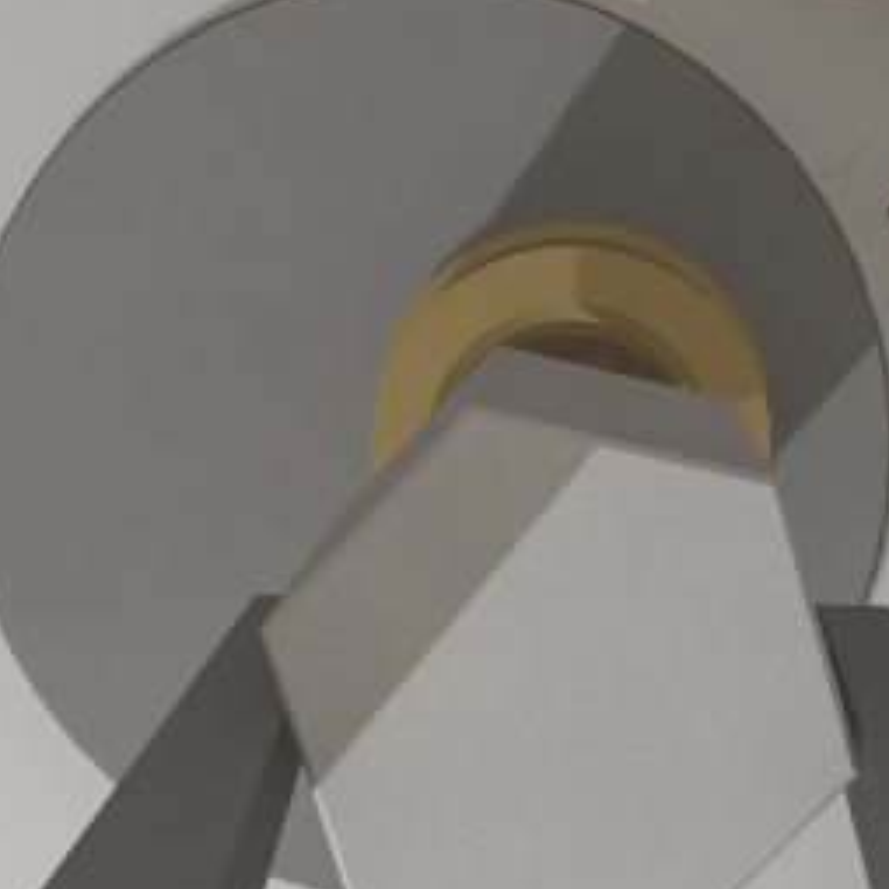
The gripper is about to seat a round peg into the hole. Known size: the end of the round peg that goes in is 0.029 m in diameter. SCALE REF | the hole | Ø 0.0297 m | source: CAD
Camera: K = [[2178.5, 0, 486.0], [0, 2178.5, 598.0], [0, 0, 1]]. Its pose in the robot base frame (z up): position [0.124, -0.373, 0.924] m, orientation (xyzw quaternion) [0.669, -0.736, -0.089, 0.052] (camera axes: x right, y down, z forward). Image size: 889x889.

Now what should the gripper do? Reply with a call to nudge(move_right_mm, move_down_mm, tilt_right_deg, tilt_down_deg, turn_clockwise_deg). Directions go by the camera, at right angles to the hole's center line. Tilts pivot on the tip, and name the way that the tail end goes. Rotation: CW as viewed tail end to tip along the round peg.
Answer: nudge(0.0, 0.1, 0, 0, 0)
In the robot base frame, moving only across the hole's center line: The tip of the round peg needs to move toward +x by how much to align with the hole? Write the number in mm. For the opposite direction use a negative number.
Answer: -0.1
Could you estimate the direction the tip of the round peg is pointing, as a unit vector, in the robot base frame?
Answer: [0.00, 0.00, -1.00]
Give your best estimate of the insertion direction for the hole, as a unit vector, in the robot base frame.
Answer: [0.00, 0.00, -1.00]
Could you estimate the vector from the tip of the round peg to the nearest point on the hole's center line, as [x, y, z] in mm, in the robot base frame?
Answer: [-0.1, 0.0, 0.0]
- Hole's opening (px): [570, 448]
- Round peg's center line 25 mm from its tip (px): [568, 497]
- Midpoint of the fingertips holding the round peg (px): [572, 627]
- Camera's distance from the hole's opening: 25.6 cm
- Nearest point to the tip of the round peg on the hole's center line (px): [569, 463]
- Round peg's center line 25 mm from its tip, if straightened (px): [567, 498]
